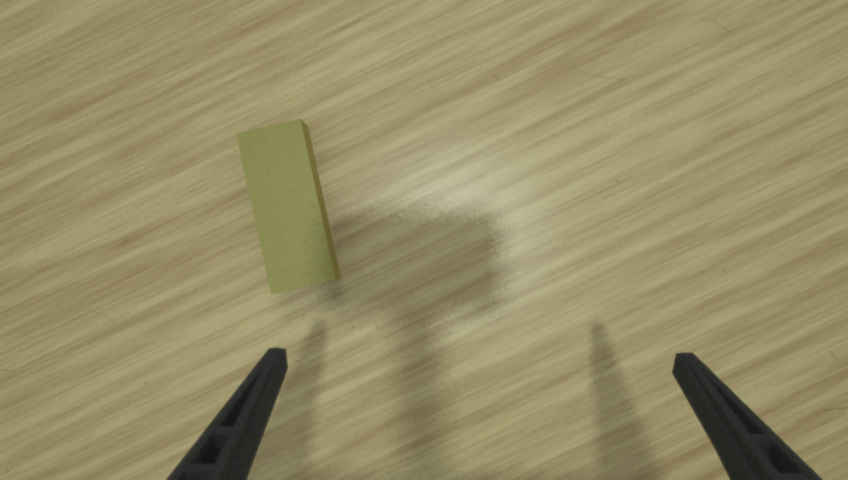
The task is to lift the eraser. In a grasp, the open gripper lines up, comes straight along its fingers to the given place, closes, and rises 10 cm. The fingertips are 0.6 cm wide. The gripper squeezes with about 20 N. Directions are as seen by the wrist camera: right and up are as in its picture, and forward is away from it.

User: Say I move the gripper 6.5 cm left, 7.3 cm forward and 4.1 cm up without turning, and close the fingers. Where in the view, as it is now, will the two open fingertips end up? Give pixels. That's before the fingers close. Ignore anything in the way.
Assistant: (148, 202) and (403, 203)

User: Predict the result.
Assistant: It's held firmly, and lifts cleanly.

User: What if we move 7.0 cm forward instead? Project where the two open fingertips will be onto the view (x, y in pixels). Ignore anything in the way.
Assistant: (331, 319) and (591, 322)

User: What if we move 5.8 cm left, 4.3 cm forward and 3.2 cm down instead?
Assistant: (128, 436) and (423, 441)

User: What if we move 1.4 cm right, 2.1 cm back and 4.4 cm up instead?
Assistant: (334, 157) and (787, 159)

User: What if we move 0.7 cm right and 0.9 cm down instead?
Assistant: (315, 394) and (701, 400)

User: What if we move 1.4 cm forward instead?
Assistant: (299, 347) and (651, 351)
